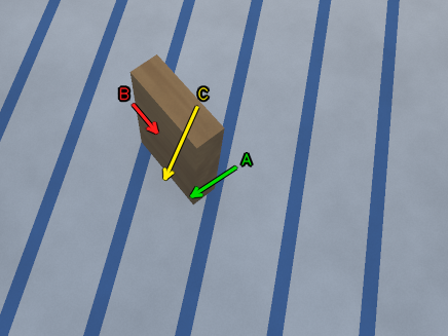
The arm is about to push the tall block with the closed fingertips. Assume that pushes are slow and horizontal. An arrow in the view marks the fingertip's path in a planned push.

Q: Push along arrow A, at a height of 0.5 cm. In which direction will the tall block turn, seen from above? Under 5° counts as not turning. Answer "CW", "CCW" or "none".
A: CW
